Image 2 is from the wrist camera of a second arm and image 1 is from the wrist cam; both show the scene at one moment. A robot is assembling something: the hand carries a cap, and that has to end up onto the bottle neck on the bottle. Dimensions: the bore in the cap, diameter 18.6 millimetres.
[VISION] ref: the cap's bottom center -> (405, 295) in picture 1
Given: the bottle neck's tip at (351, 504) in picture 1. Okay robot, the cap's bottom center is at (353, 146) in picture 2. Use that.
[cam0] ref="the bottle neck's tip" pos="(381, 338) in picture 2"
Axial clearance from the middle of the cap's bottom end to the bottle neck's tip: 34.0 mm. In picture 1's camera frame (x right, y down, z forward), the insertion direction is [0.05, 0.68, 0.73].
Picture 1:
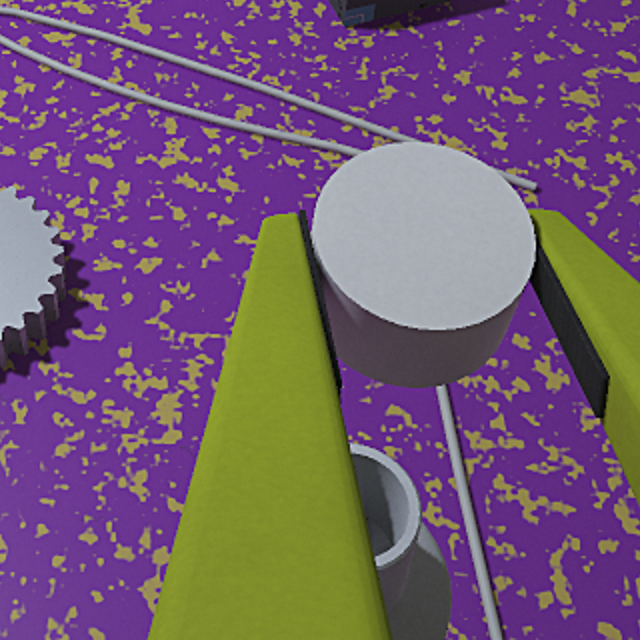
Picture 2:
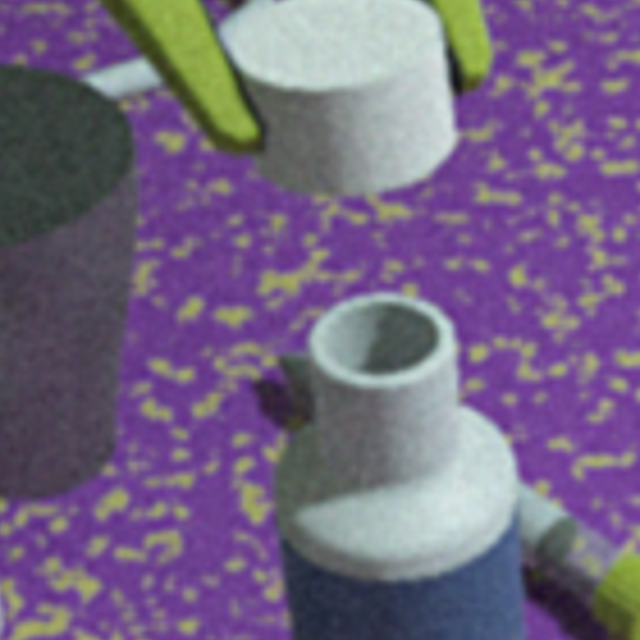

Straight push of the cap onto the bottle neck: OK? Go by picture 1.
No. Swing the cap's rear end 2 degrees to the left and 6 degrees further from the camera, pivoting on its bottom. Move the cap 1.7 mm to the left and 8.1 mm nearer to the camera. Then push it straight on.
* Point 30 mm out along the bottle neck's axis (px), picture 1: (374, 374)
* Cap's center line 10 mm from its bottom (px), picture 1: (418, 248)
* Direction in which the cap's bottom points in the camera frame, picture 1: [0.04, 0.60, 0.80]
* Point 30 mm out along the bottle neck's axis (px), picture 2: (361, 131)
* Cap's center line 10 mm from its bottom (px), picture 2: (340, 64)
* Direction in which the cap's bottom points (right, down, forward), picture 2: [0.02, 0.78, 0.62]
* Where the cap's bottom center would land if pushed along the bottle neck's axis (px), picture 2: (376, 383)
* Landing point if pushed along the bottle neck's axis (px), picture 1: (375, 450)
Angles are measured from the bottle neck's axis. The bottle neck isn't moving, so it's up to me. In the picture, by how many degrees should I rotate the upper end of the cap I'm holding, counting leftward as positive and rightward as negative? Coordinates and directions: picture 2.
-3°
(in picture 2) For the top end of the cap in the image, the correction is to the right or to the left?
right
